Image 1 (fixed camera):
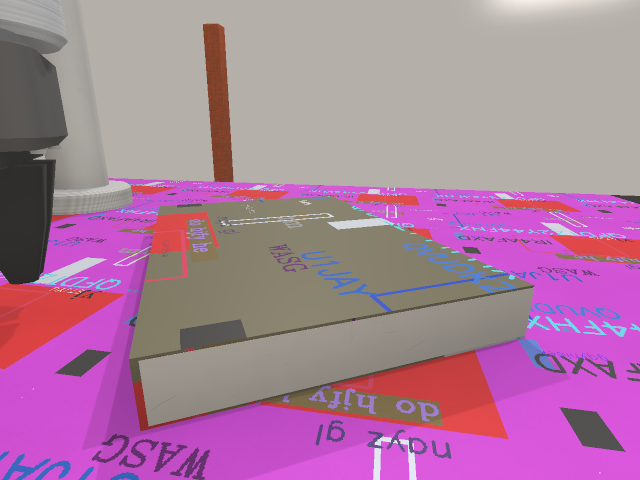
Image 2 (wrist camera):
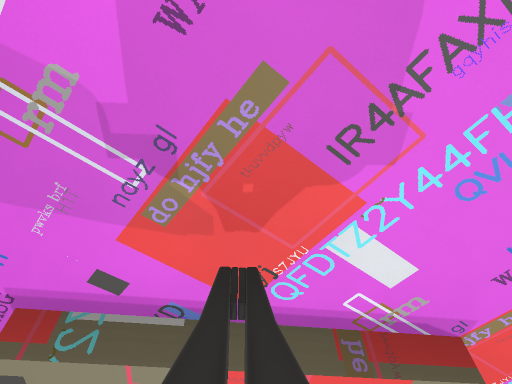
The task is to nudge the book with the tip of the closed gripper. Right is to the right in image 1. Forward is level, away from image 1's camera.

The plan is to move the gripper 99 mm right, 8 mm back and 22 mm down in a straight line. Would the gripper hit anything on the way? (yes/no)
yes
